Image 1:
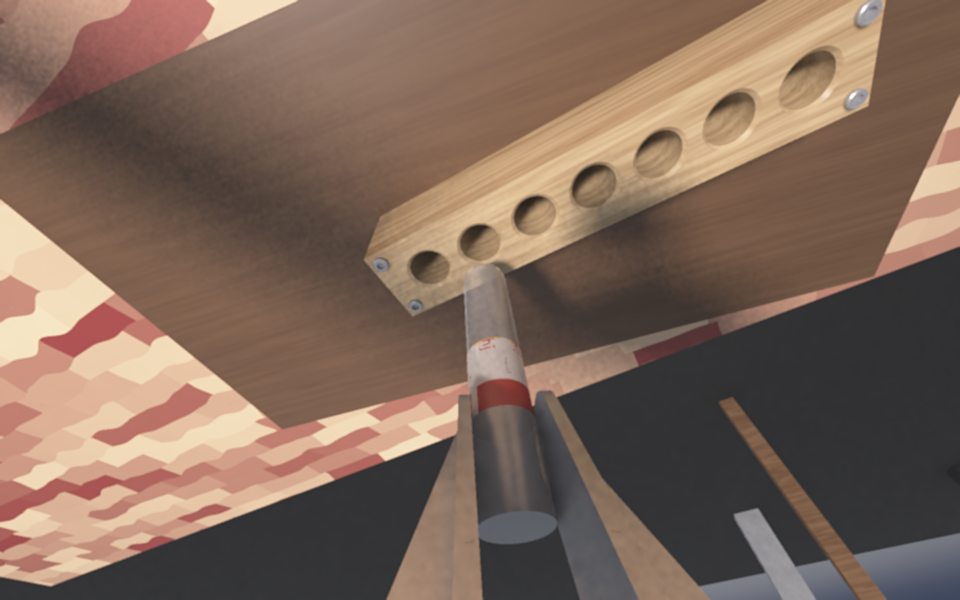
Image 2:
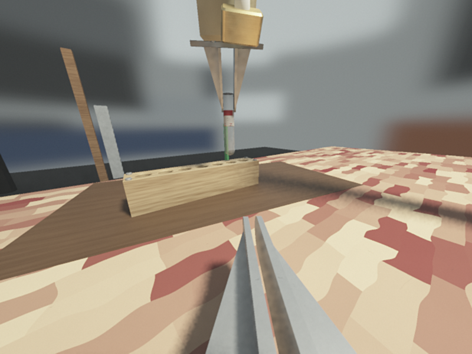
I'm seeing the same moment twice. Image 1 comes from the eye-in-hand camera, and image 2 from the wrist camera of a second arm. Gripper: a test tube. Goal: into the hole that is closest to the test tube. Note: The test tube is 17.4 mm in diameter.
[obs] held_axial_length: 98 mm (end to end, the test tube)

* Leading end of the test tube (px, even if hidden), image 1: [483, 273]
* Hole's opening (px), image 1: [480, 244]
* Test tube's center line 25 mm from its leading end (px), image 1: [488, 309]
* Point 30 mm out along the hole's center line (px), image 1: [485, 283]
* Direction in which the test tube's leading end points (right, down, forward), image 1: [-0.06, -0.61, 0.79]
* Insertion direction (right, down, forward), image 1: [-0.06, -0.61, 0.79]
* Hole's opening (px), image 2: [230, 162]
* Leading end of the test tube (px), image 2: [229, 155]
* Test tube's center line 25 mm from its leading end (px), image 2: [229, 140]
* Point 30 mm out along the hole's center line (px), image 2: [230, 144]
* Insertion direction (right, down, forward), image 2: [0.01, 0.96, 0.30]
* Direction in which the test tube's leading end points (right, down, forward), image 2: [0.01, 0.96, 0.30]
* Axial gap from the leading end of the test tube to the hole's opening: 11.2 mm
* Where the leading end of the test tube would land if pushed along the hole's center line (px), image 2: [230, 161]
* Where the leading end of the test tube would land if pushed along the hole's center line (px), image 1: [481, 259]

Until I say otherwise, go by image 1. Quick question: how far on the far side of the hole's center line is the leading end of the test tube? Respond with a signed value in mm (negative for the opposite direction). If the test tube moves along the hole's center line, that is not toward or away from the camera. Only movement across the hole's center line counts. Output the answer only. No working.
+7.6

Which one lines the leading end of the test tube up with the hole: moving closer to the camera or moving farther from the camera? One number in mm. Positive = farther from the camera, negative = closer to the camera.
-7.6
